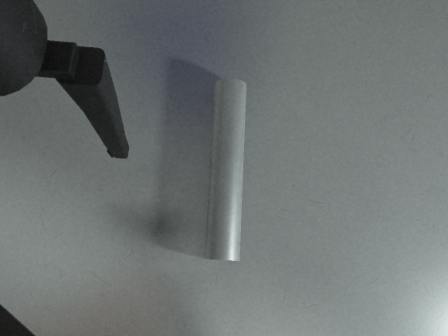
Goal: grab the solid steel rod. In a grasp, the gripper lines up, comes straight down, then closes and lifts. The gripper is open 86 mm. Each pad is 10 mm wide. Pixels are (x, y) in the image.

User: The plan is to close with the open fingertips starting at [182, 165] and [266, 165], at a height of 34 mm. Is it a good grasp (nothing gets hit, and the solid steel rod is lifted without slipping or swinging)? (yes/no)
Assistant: no
